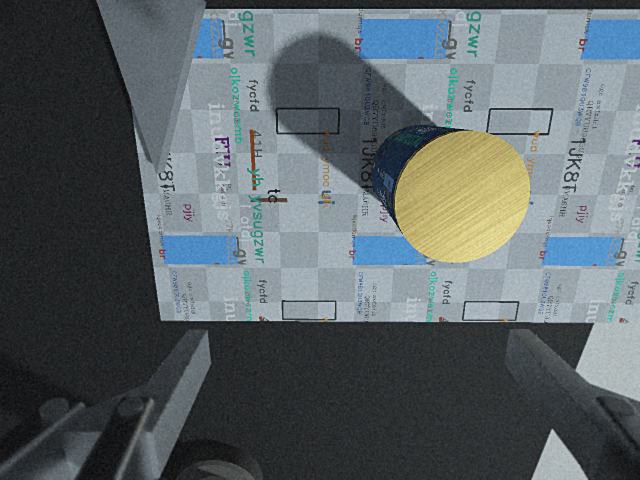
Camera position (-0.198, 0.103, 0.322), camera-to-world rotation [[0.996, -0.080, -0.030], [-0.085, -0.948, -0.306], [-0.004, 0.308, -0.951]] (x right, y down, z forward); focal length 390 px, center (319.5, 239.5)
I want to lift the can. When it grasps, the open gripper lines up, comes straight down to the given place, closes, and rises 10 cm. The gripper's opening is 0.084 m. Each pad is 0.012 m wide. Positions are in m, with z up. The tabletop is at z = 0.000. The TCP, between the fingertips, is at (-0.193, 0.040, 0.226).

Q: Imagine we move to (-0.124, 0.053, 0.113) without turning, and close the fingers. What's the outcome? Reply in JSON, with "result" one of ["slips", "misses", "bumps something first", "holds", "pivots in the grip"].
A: {"result": "misses"}

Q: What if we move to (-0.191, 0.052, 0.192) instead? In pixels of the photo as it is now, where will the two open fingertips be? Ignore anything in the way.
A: (233, 263) and (469, 262)

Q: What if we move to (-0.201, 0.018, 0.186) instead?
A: (225, 338) and (437, 338)

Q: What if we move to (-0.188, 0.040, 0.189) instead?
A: (248, 289) and (474, 289)

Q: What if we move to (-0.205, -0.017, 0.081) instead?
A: (264, 299) and (388, 298)
